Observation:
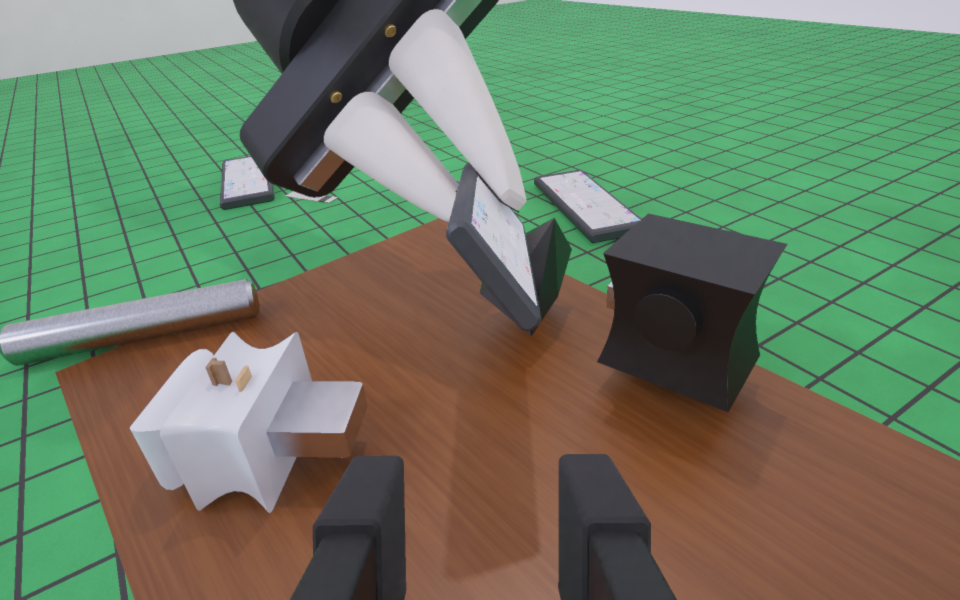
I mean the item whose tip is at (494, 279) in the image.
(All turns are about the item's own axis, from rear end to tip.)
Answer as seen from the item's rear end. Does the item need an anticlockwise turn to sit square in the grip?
no
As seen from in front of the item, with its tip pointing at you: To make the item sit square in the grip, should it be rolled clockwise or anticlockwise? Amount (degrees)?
9 degrees anticlockwise
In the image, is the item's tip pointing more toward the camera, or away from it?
toward
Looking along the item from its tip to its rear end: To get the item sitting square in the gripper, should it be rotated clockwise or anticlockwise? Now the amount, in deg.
9 degrees anticlockwise
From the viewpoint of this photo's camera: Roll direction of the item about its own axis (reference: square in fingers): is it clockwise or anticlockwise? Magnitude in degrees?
9 degrees clockwise
